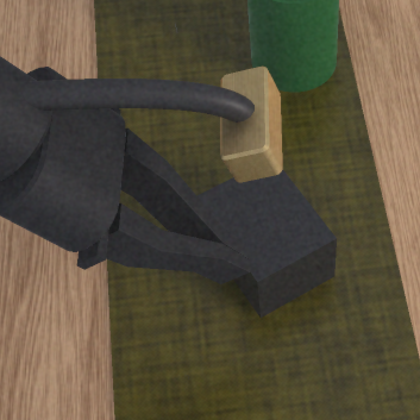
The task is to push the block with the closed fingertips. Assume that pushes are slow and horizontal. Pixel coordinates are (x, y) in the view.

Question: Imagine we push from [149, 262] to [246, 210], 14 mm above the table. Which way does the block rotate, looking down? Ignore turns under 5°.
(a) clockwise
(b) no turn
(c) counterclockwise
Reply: a
